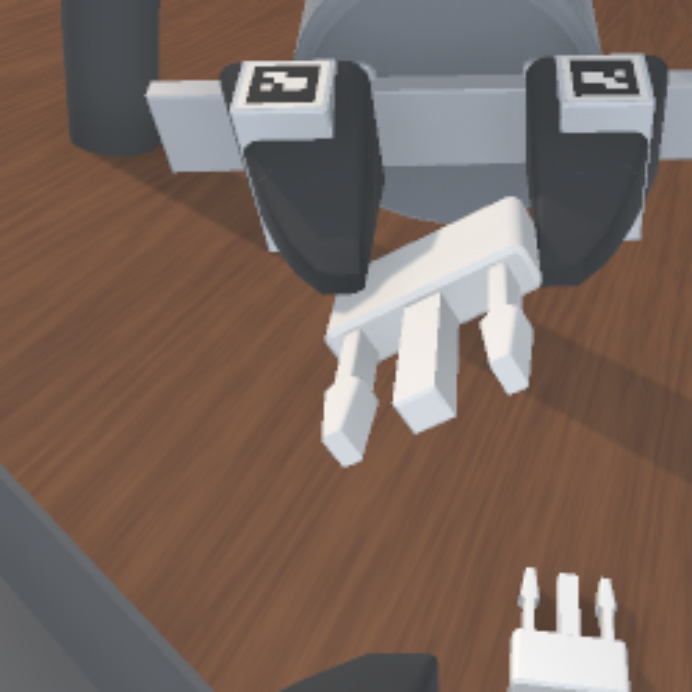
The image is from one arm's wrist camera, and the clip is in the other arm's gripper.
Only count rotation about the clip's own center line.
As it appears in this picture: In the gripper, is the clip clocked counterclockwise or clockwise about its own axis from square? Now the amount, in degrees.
counterclockwise, 26°
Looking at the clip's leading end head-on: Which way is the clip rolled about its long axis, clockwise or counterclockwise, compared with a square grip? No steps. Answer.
counterclockwise
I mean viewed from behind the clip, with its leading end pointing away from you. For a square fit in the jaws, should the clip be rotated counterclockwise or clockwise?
counterclockwise
